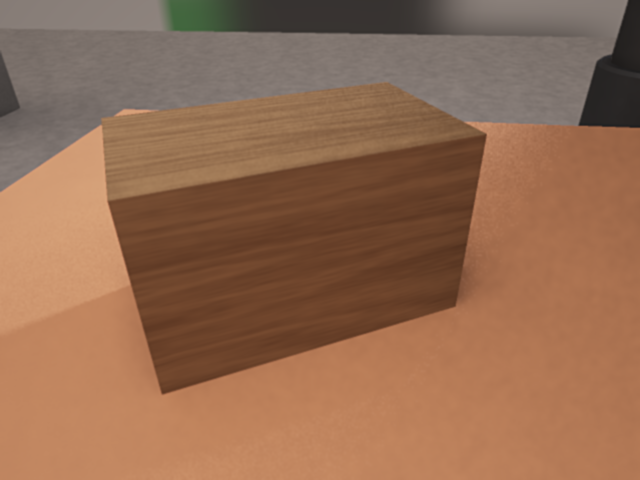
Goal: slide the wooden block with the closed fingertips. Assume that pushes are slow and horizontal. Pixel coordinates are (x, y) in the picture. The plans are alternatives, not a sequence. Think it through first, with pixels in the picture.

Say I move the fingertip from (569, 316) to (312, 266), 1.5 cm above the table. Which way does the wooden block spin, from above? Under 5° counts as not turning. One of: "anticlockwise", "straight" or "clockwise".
Center of mass: (289, 218)
The line of the push goes through the center of mass.
The fingertip meets that side 49° from head-on, so it slides along it, and the force ends up right of the center of mass.
That turns it counterclockwise.
Answer: anticlockwise

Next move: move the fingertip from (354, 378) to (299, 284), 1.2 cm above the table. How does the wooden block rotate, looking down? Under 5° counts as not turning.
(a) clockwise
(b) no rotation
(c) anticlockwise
Center of mass: (289, 218)
Looking along the push, its line passes 0.1 cm left of the center of mass.
That leaves almost no lever to turn it.
Answer: b

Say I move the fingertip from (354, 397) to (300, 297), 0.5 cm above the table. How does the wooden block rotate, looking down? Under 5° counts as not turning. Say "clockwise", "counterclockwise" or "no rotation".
Center of mass: (289, 218)
The line of the push goes through the center of mass.
That leaves almost no lever to turn it.
Answer: no rotation
